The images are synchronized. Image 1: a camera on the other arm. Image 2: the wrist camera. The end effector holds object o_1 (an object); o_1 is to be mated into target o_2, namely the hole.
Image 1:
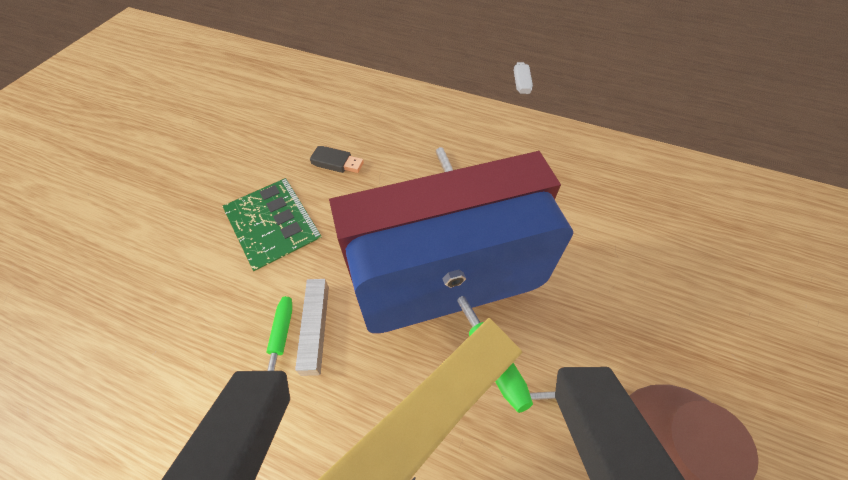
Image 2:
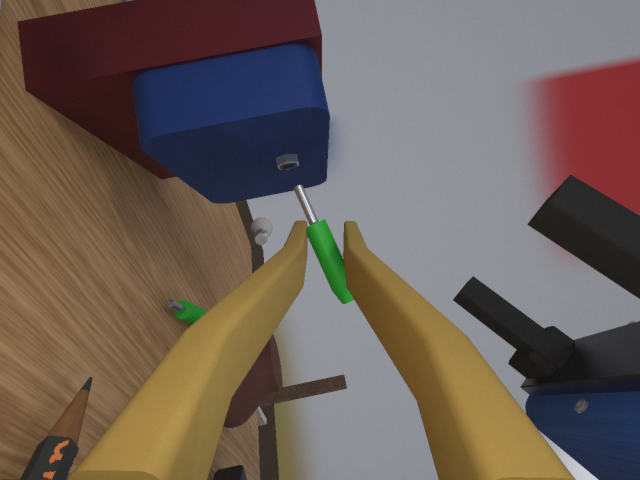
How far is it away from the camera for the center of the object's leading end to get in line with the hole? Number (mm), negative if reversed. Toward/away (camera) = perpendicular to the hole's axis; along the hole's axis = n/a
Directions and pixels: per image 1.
+2.3
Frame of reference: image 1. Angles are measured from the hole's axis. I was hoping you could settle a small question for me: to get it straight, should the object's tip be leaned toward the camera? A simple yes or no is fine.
Yes
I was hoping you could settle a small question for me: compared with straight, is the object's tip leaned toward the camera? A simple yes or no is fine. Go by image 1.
No
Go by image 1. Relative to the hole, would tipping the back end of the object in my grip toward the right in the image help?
No
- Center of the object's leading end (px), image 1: (460, 298)
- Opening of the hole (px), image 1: (455, 282)
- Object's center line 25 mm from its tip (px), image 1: (487, 343)
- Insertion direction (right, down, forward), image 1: [-0.29, -0.80, 0.52]
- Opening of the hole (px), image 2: (288, 166)
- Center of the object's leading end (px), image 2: (297, 185)
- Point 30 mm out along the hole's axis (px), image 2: (301, 234)
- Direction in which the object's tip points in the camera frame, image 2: [-0.41, -0.91, 0.02]
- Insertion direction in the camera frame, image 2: [-0.20, -0.97, 0.12]
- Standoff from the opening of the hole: 9.3 mm
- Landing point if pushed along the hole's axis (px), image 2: (293, 164)
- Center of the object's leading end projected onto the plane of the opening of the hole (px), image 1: (454, 280)
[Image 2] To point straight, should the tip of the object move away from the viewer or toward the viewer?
away
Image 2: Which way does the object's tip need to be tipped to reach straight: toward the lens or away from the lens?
Away from the lens, by 5°.
